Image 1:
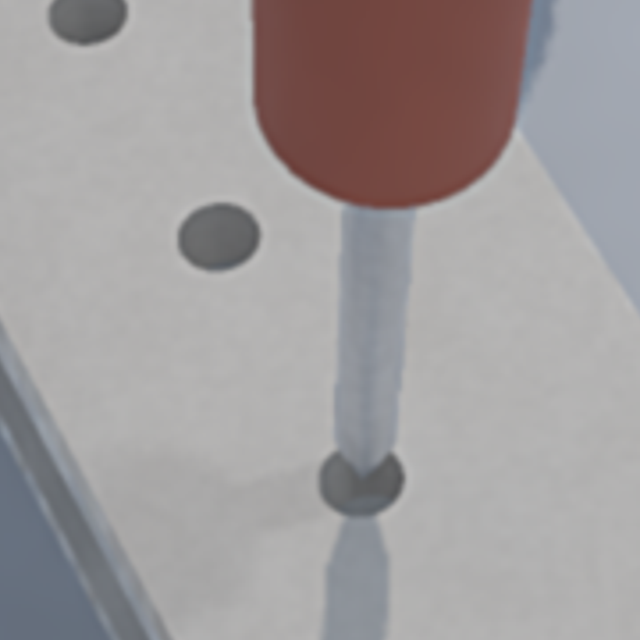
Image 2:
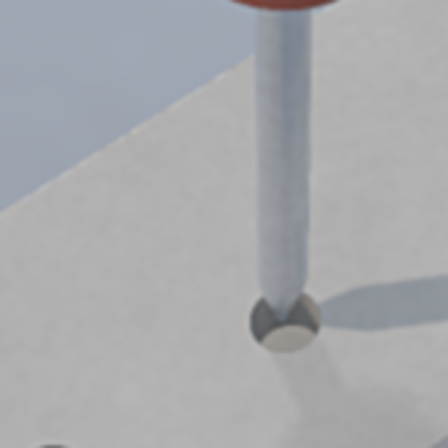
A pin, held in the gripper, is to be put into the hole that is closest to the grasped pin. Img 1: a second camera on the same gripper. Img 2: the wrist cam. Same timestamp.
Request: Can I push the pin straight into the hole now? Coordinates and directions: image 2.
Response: Not yet. Swing the pin's back end 5° to the left and 6° toward the viewer, pivoting on its leading end. Then guide it straight in.
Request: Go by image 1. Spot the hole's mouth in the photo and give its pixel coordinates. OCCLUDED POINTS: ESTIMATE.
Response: (361, 479)
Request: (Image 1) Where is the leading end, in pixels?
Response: (362, 473)
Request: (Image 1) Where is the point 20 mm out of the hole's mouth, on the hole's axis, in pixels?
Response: (313, 200)
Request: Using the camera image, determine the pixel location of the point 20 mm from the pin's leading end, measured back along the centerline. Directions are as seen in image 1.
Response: (377, 235)
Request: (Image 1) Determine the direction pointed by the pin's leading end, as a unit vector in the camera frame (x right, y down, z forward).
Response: [-0.15, 0.41, 0.90]
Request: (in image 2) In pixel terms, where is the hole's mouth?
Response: (285, 320)
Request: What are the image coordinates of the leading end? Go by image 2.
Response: (281, 318)
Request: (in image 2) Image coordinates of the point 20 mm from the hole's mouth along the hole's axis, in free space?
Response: (253, 121)
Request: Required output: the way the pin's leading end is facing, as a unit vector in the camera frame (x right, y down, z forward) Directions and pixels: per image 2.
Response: [-0.09, 0.63, 0.77]
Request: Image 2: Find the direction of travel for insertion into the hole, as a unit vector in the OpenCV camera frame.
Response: [-0.03, 0.53, 0.85]
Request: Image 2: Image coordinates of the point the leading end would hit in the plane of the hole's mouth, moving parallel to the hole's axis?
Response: (281, 319)
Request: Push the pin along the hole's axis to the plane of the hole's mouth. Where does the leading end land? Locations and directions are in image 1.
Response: (363, 476)
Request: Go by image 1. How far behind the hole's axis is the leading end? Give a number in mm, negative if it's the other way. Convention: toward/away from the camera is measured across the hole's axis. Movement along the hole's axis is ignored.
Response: +0.2
